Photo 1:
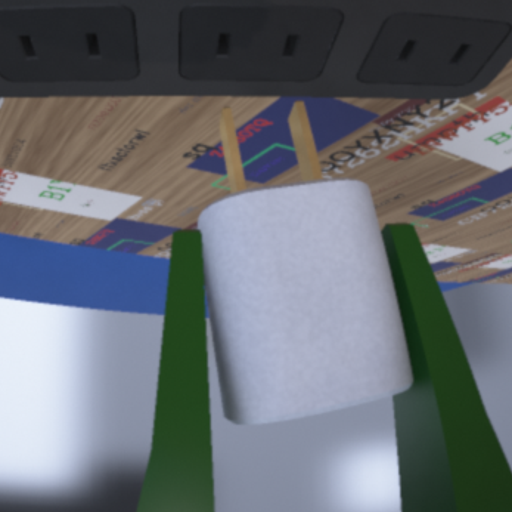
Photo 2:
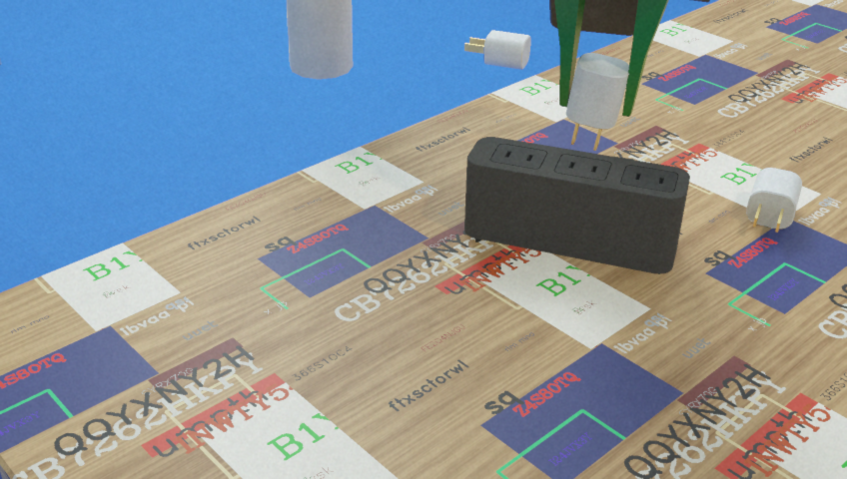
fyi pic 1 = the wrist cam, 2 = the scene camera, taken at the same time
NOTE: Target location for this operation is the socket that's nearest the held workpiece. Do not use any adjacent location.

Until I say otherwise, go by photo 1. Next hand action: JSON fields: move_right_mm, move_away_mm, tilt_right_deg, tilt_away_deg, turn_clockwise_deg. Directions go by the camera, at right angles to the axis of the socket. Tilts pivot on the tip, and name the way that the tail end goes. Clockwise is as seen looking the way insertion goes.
{"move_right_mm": 0.6, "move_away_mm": -0.5, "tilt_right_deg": -6, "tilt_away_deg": -2, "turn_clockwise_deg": 0}
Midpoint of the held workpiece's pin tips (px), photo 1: [260, 112]
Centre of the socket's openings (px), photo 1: [257, 46]
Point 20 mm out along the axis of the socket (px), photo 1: [266, 142]
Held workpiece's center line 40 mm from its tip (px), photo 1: [307, 345]
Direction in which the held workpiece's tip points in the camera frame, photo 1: [-0.13, -0.88, 0.45]
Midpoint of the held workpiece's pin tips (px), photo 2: [584, 145]
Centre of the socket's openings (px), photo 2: [583, 166]
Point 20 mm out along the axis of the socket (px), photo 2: [586, 135]
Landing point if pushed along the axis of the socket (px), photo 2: [581, 167]
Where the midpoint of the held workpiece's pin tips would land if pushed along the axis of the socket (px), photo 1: [254, 48]
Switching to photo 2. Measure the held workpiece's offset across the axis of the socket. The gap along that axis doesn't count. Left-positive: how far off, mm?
0.6 mm
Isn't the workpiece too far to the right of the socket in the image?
No
